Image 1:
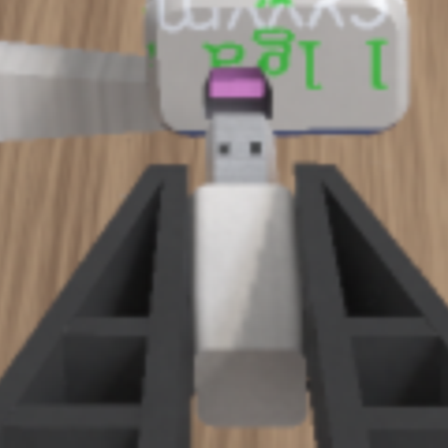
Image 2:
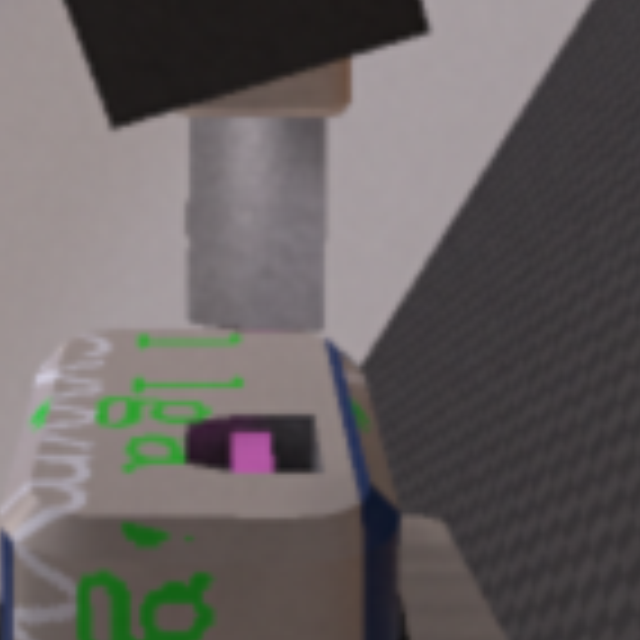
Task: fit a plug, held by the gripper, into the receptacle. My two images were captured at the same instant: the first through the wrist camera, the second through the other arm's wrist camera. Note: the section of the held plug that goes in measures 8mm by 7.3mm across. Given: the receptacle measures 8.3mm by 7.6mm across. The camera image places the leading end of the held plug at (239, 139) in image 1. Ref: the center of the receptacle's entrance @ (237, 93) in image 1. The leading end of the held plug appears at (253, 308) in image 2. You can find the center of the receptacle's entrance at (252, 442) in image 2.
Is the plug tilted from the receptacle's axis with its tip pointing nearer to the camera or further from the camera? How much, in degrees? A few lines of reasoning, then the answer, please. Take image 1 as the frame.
If it were straight, the plug would be seen about 40° from end-on
It's seen about 40° from end-on
Its back end leans 40 - 40 = 0°
So: 0°
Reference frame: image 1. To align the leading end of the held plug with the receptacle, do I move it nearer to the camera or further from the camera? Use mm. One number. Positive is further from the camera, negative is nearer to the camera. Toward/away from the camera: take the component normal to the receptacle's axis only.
0.0
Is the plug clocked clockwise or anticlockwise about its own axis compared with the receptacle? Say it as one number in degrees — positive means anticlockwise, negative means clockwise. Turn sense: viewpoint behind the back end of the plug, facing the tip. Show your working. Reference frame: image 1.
Across its tip, its midline runs from (204, 139) to (274, 139)
Matched to the receptacle, that would run from (204, 139) to (274, 139)
So it's rolled about 0°
So: 0
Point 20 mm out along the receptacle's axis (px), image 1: (243, 220)
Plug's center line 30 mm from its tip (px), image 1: (249, 369)
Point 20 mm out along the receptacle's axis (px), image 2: (255, 96)
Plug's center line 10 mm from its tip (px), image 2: (255, 133)
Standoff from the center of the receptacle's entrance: 7.9 mm
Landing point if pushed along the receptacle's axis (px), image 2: (252, 442)
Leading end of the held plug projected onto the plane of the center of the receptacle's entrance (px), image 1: (237, 93)
